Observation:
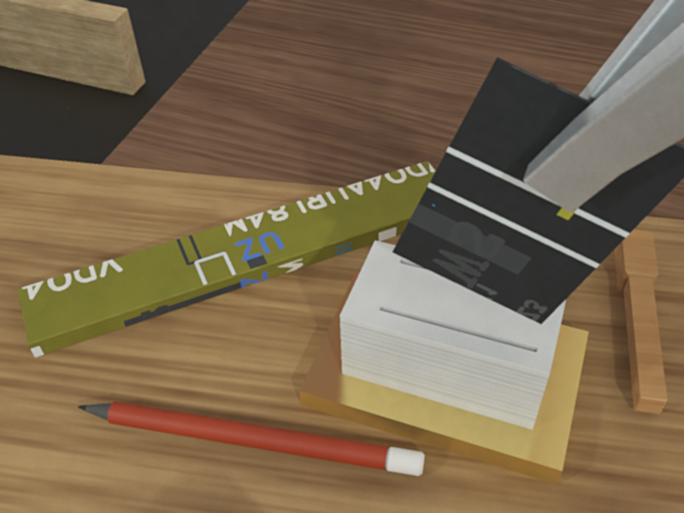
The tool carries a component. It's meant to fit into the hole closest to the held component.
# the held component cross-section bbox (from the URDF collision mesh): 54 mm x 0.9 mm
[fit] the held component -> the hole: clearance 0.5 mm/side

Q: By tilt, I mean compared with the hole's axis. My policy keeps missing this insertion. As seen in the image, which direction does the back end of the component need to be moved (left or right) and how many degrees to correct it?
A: Left, 17 degrees

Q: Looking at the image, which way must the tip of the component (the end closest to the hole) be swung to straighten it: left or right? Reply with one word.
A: right

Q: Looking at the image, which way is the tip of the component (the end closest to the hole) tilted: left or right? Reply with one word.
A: left

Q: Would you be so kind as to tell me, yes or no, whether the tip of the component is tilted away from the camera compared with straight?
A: Yes

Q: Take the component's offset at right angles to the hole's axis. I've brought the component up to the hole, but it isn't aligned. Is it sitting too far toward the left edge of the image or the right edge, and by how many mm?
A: The right edge, 1.4 mm

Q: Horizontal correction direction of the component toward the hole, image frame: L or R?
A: L

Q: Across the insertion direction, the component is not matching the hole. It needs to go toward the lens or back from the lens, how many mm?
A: Toward the lens, 3.3 mm.

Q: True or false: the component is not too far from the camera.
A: False
